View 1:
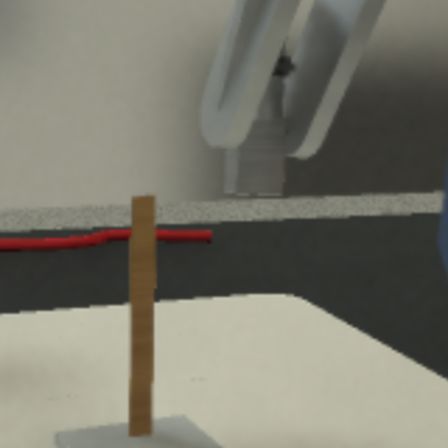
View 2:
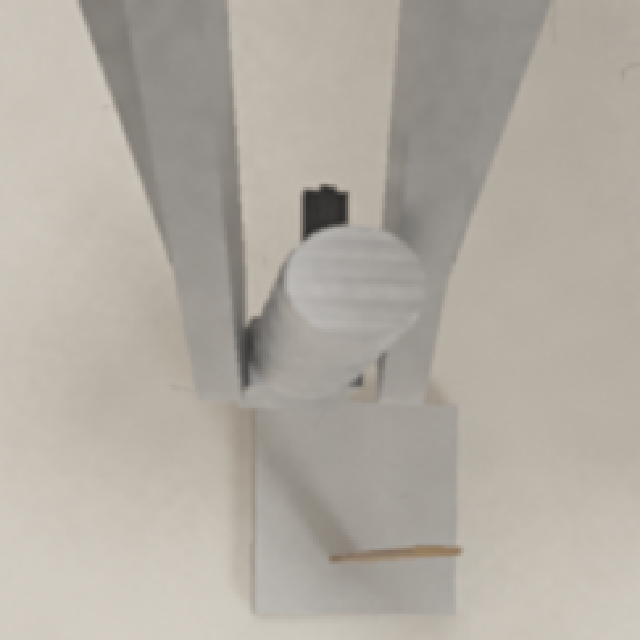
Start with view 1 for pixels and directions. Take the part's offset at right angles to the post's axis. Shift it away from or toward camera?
Away

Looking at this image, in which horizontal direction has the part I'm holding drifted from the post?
To the right.
